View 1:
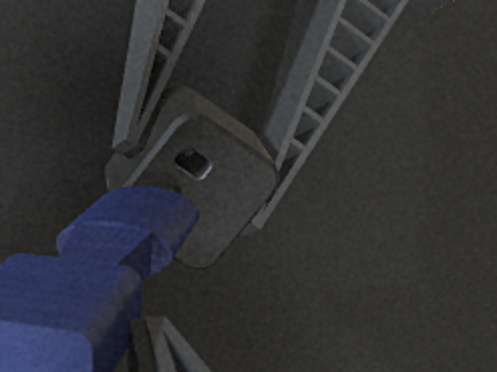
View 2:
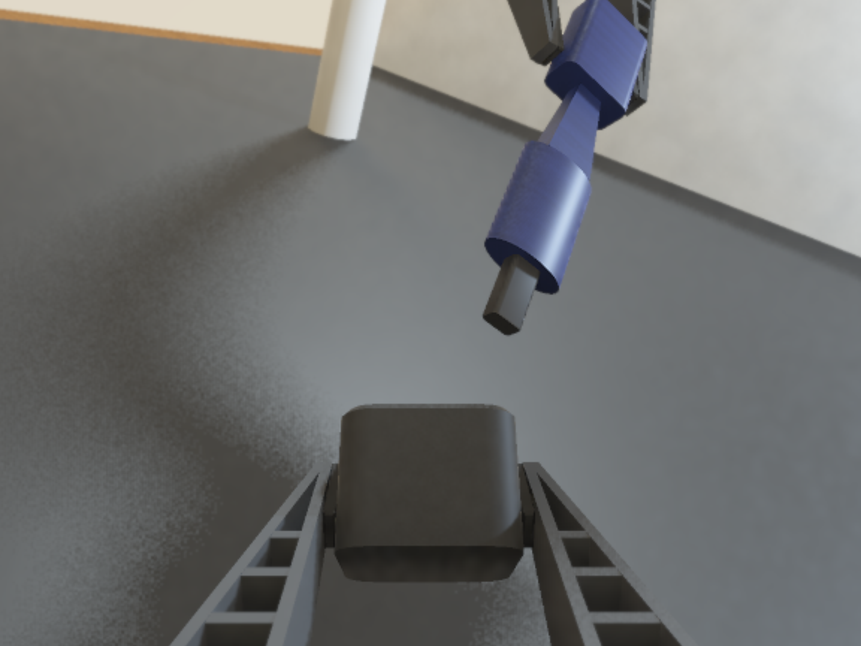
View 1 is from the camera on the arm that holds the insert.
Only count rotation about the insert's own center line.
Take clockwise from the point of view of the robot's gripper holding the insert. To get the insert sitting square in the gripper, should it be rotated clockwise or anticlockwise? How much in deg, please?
2° anticlockwise
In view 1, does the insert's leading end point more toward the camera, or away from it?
away
